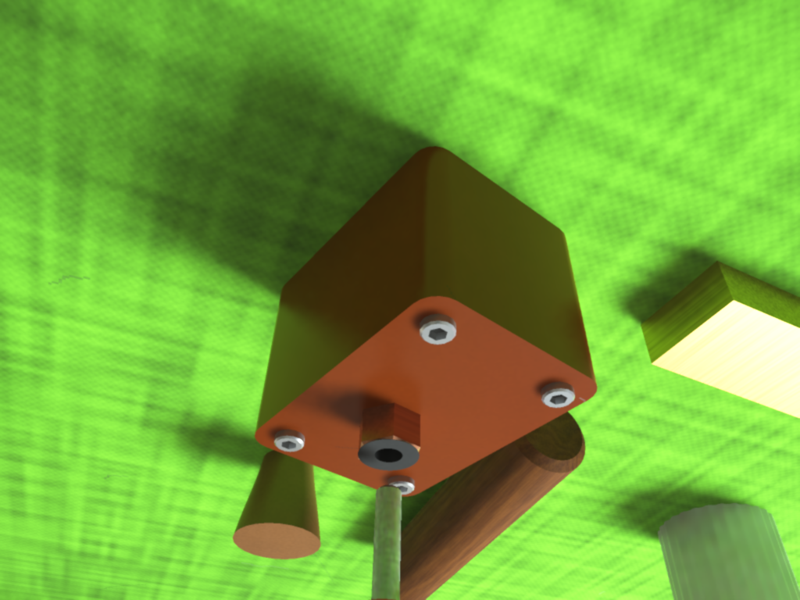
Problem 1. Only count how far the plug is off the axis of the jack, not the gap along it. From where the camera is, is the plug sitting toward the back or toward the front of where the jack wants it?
back
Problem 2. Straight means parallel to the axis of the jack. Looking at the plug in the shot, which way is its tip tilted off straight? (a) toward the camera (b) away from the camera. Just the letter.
a
